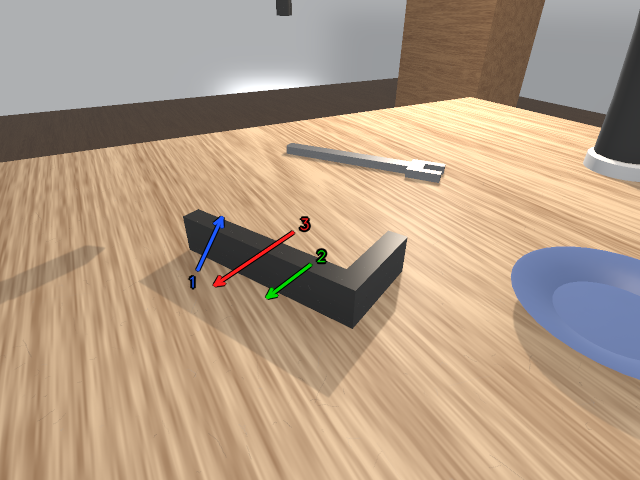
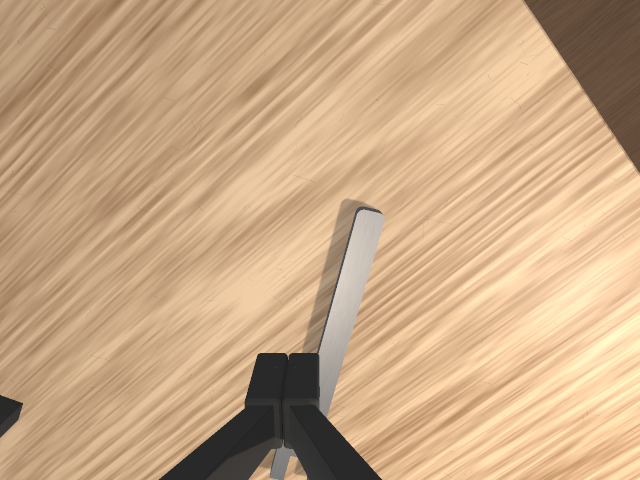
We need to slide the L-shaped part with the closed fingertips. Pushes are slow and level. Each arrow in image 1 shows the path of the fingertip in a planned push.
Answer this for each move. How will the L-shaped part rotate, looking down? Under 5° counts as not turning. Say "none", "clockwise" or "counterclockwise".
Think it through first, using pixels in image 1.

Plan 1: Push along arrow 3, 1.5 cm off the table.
Center of mass: (295, 263)
Path: (292, 232) to (215, 284)
Looking along the push, its line passes 3.3 cm right of the center of mass.
Pushing on the right turns it counterclockwise.
Answer: counterclockwise
